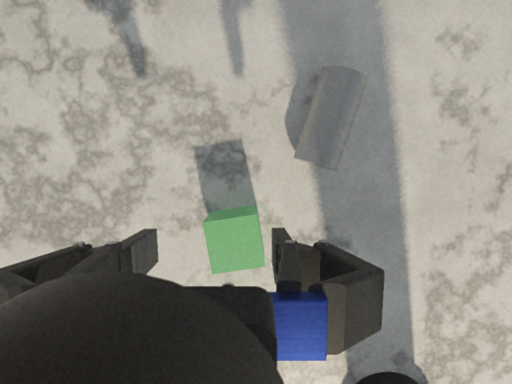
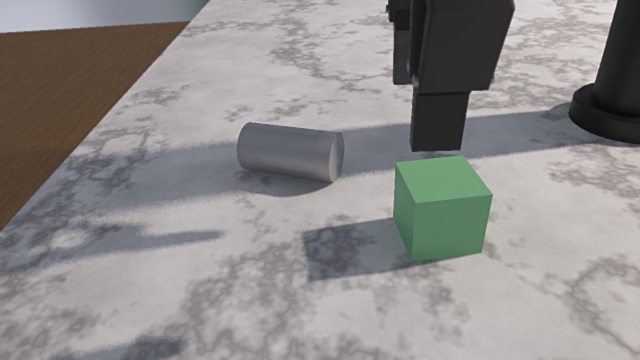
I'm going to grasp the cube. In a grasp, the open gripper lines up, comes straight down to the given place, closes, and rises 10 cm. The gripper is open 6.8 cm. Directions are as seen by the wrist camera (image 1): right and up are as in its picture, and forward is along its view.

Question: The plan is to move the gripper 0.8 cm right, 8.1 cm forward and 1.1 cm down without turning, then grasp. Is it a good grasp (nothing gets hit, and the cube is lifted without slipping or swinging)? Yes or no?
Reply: Yes

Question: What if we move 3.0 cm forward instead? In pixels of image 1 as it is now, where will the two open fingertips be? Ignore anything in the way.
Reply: (173, 236) and (269, 236)

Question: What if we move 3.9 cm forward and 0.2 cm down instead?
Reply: (177, 236) and (268, 236)

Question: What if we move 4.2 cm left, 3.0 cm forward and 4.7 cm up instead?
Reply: (114, 171) and (209, 170)

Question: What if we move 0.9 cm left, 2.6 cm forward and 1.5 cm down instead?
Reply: (158, 259) and (256, 258)

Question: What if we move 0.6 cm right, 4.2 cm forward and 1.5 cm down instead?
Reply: (185, 254) and (275, 253)

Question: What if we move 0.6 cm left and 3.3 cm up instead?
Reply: (147, 190) and (261, 189)

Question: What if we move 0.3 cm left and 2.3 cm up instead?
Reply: (153, 206) and (266, 205)

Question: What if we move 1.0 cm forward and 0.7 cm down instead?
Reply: (163, 252) and (270, 251)
